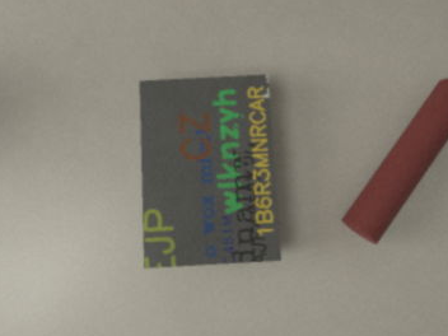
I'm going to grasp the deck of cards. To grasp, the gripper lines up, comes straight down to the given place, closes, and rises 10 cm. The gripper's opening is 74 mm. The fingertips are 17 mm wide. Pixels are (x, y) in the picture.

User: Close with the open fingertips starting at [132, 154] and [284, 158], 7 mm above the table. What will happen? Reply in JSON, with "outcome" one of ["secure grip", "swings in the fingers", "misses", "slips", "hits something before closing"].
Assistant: {"outcome": "secure grip"}
